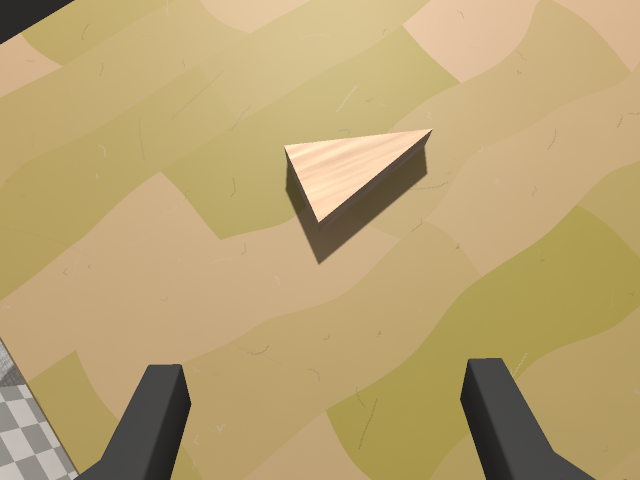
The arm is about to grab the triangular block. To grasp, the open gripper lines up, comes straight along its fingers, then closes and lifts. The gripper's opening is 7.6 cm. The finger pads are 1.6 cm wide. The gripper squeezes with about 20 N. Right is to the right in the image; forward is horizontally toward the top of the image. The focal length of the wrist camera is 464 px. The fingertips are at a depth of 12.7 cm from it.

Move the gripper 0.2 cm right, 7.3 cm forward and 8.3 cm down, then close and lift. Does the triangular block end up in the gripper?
No.

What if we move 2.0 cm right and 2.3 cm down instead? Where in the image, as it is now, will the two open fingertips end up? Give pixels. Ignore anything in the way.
(270, 380) and (506, 376)

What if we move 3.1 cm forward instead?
(194, 272) and (455, 267)

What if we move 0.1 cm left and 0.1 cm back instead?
(183, 391) and (460, 385)
